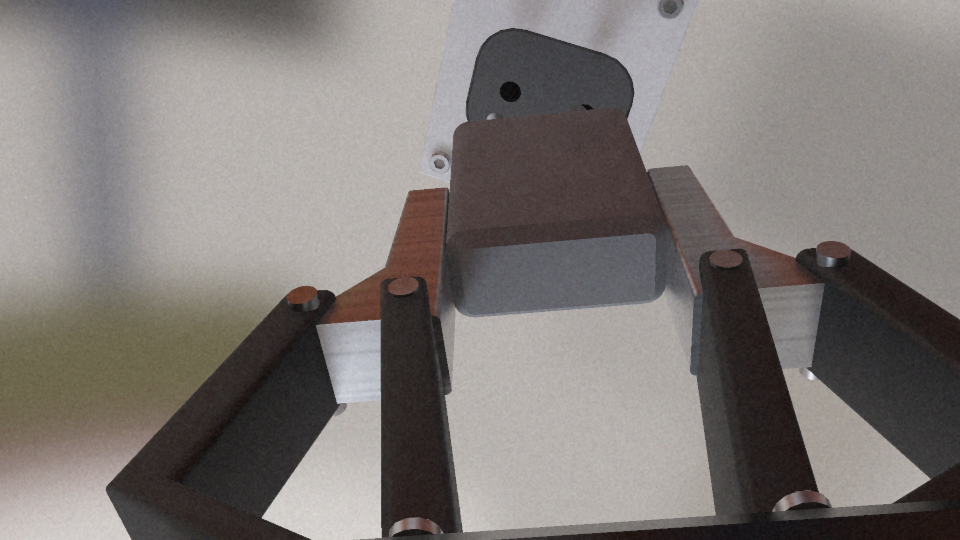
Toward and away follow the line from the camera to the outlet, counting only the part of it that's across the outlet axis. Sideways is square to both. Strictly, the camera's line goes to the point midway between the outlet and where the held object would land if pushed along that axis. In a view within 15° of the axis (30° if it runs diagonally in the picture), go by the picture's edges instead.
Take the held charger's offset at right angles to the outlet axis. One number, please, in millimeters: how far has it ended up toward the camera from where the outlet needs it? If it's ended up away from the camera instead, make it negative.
+1 mm
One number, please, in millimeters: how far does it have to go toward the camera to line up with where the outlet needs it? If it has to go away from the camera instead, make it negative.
-1 mm
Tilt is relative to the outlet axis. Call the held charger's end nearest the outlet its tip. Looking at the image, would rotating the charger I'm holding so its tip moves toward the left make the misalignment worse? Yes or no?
Yes
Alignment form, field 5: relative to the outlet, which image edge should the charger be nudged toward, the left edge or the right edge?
Right edge
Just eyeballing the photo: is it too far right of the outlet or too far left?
It's too far left.
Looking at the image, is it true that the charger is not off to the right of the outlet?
Yes
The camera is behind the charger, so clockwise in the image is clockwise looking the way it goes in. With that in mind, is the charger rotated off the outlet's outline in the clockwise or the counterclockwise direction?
It's rotated off in the counterclockwise direction.
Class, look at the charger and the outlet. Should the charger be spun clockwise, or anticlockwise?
clockwise
